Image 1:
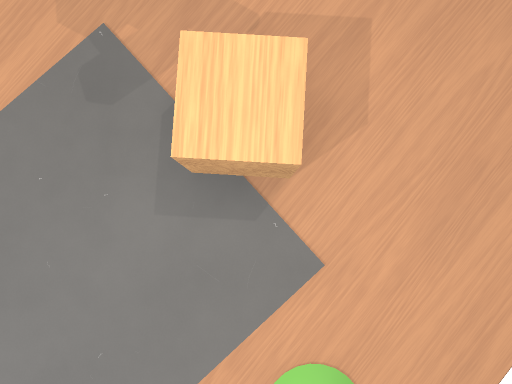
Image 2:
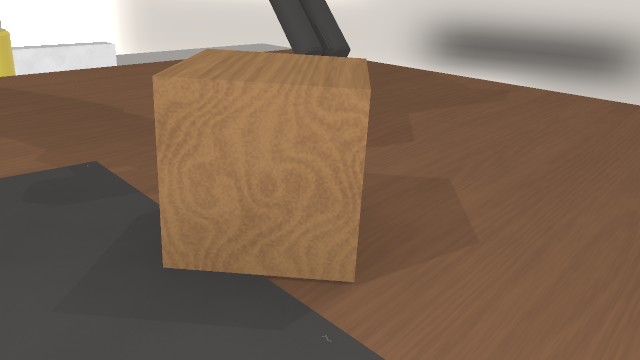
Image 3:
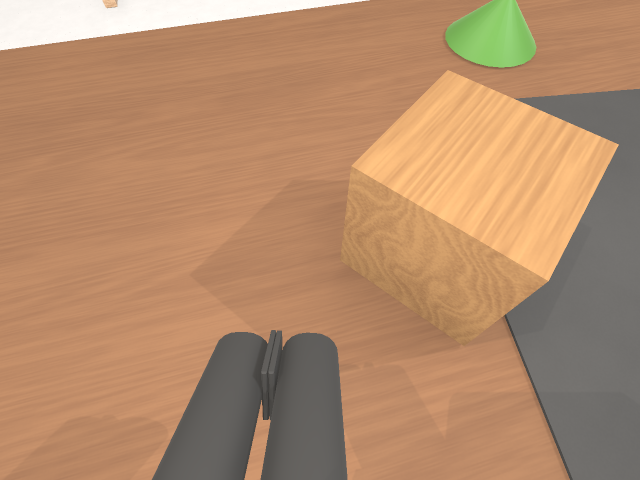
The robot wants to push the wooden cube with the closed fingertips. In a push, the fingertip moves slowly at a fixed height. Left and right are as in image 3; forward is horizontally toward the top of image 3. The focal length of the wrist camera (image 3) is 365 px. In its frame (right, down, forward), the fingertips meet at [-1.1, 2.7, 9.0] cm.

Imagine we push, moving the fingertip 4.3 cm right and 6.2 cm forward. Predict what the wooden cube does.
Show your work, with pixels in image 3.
The push goes from [277, 351] to [415, 164].
In image 3, it goes mostly up.
The center of mass is at [456, 212]. Projected to the push's height, it's at [478, 171].
The push's line passes left of the center of mass.
Pushing up, left of the center of mass, turns it clockwise.
Answer: It slides, and turns clockwise by about 15° (seen from above).
